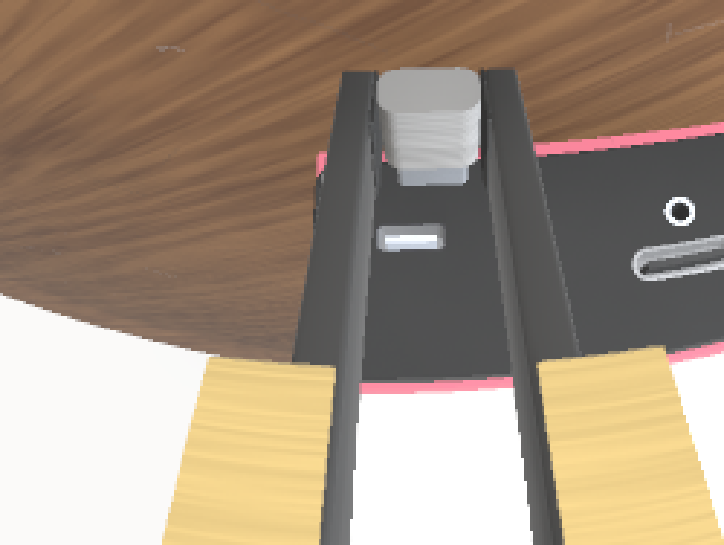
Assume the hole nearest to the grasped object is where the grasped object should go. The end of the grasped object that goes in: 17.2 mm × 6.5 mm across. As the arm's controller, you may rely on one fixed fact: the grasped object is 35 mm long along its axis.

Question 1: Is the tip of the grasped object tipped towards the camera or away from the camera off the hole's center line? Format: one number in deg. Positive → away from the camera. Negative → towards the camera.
-10
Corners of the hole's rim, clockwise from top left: [377, 226], [443, 224], [444, 248], [377, 250]
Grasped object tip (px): [432, 174]
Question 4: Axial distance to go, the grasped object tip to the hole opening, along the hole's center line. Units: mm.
Unclear at this size: roughly 9 to 28 mm. A closer look would help.
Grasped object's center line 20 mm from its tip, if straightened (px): [431, 142]
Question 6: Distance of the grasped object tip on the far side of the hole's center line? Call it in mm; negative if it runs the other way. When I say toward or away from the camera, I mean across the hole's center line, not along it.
11.3
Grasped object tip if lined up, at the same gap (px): [408, 217]
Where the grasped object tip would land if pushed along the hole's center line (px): [433, 198]
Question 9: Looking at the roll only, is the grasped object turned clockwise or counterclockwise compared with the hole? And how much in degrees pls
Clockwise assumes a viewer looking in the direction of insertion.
1 degree clockwise
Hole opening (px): [411, 237]
